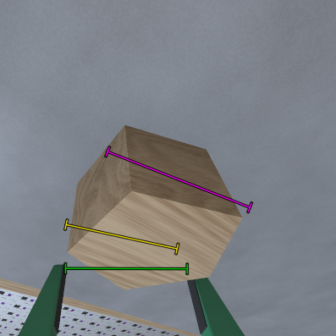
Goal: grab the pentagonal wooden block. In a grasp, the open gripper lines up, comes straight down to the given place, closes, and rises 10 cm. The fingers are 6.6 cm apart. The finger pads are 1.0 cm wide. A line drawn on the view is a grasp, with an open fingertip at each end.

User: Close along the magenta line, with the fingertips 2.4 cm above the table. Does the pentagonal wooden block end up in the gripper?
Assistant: Yes
